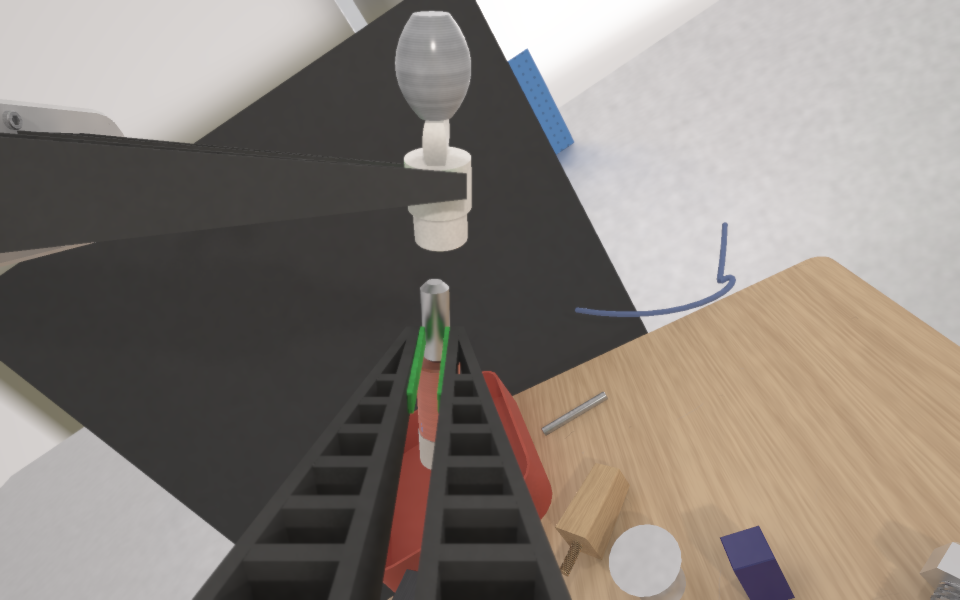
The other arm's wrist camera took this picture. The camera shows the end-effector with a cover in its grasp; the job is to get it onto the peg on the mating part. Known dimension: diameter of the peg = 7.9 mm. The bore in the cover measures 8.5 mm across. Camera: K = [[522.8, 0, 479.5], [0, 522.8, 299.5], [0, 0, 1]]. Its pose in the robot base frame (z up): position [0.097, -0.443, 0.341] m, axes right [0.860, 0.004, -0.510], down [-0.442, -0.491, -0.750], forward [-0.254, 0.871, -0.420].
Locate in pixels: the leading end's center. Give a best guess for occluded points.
[441, 238]
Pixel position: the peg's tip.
[434, 281]
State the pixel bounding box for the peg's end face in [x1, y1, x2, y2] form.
[426, 278, 442, 284]
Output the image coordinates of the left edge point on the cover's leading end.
[415, 239]
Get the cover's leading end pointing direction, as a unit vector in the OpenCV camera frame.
[0.00, 0.81, 0.58]
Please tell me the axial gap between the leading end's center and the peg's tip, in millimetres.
10.1 mm
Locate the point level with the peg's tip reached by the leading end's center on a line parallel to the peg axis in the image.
[442, 273]
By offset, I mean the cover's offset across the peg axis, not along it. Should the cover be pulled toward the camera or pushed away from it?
pulled
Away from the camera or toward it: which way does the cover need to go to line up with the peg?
toward
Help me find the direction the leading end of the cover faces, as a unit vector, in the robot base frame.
[-0.51, 0.11, -0.85]
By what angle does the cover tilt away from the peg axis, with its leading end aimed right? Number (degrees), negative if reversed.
1
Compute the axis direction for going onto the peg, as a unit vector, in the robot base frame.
[-0.51, -0.08, -0.86]
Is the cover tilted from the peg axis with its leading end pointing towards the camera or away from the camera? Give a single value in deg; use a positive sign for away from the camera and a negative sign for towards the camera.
11
